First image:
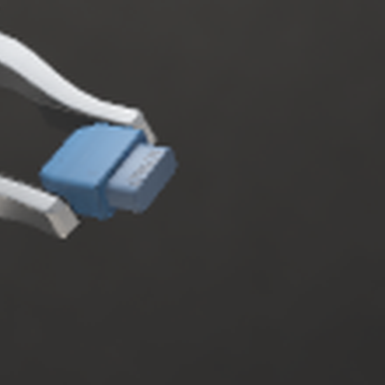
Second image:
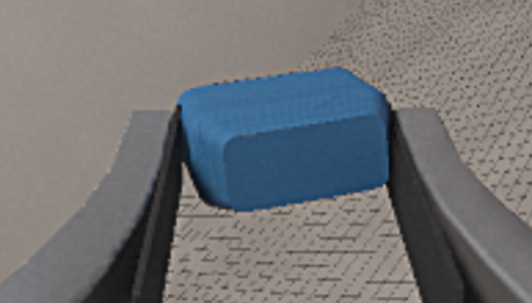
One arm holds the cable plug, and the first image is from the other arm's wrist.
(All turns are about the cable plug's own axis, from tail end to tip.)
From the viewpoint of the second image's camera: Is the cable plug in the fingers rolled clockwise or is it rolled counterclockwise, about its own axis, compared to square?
counterclockwise
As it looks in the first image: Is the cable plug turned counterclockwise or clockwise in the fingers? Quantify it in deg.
clockwise, 5.8°
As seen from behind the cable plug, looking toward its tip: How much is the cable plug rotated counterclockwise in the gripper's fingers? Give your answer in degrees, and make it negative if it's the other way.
5.8
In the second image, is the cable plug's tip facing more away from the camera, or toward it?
away
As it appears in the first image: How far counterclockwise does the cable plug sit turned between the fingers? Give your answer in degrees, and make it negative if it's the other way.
-5.8
